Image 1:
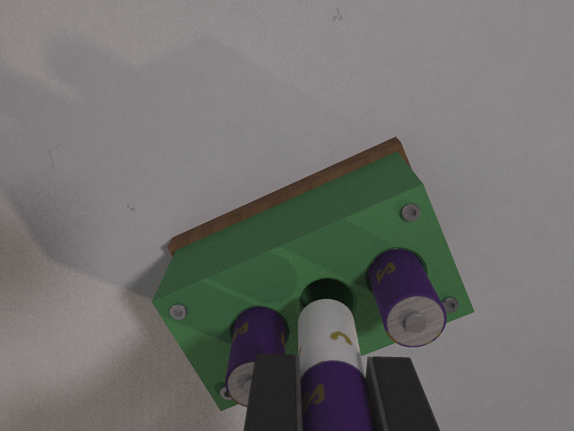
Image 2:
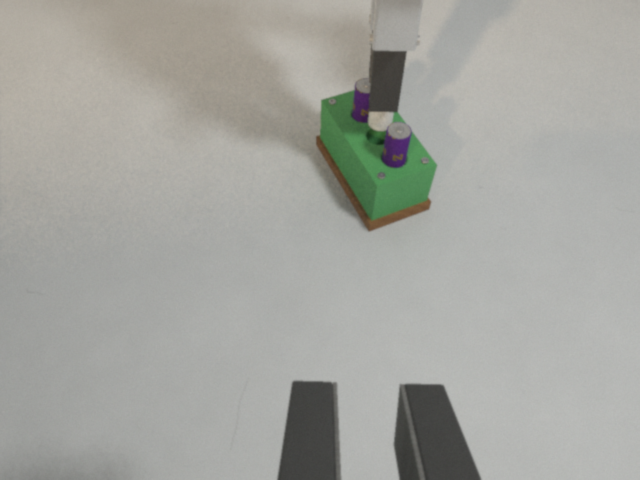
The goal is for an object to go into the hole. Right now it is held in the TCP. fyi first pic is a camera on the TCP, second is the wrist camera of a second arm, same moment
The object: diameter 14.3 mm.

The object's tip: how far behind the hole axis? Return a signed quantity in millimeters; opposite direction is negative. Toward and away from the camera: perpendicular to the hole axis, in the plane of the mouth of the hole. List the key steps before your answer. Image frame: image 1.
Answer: Image 1: tip at (325, 323), hole at (326, 304)
Image 2: tip at (380, 123), hole at (378, 135)
Let g be the gap along the axis, d the offset away from image 1's camera, and s the offset to the right in image 1
s ≈ -0.8 mm
In image 1 it looks 4.6 mm out along the axis: 0.5 g + 0.87 d = 4.6
In image 2 it looks 7.3 mm out along the axis: 0.71 g - 0.2 d - 0.68 s = 7.3
Solving: g = 9.5 mm, d = -0.2 mm
Final answer: -0.2

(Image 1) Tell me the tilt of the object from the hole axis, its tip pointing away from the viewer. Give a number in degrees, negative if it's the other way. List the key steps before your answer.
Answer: If it were straight, the object would be seen about 32° from end-on
It's seen about 32° from end-on
Its back end leans 32 - 32 = 0°
Final answer: 0
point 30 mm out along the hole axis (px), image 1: (335, 373)
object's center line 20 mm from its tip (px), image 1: (330, 371)
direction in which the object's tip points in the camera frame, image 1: [0.01, -0.35, 0.94]
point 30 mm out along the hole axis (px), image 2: (383, 97)
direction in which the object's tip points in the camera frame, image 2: [-0.02, 0.57, 0.82]
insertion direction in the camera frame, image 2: [-0.02, 0.56, 0.83]
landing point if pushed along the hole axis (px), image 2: (378, 134)
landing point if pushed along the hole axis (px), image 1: (323, 304)
